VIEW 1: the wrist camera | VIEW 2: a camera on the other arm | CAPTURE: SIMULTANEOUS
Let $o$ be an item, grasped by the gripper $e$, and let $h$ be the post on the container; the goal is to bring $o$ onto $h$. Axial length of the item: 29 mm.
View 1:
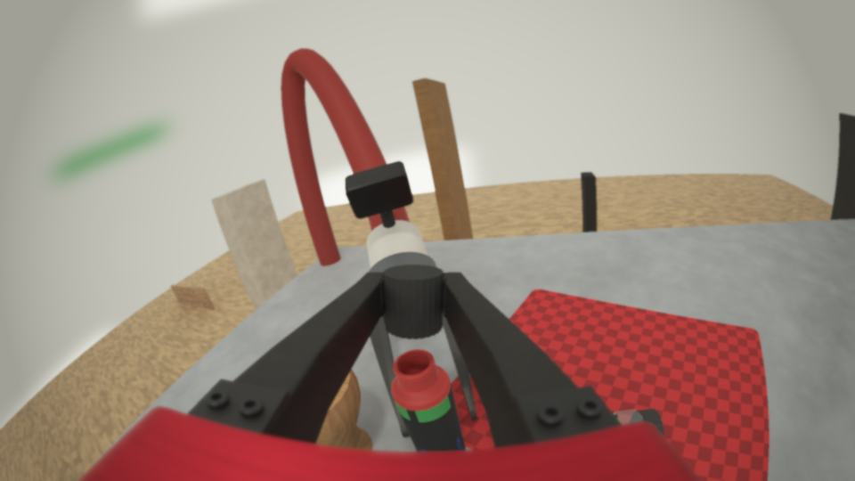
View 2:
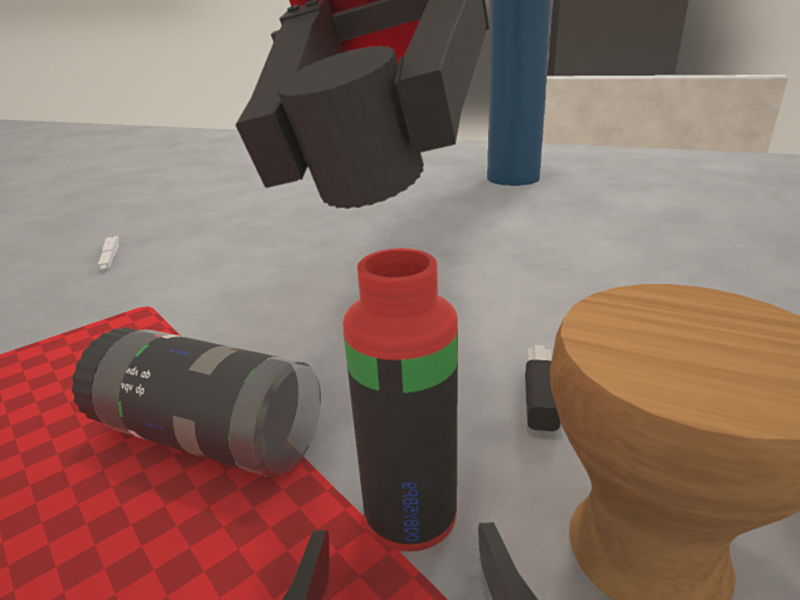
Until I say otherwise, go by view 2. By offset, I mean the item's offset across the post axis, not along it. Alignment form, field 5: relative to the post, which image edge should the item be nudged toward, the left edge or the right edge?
Right edge

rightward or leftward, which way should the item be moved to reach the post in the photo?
rightward

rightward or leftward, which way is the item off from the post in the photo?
leftward

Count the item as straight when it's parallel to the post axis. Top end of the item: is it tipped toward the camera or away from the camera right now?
toward

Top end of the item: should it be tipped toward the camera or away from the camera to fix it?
away

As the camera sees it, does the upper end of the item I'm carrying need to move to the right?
Yes
